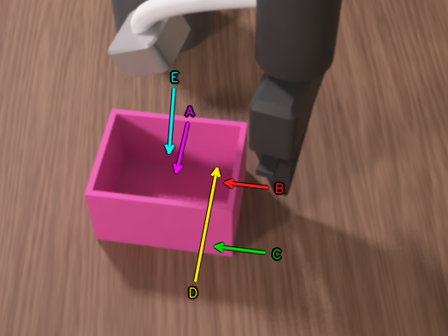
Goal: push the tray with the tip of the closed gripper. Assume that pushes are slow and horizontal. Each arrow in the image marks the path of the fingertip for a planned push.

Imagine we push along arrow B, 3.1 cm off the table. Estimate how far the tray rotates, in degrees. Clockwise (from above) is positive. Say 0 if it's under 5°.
0
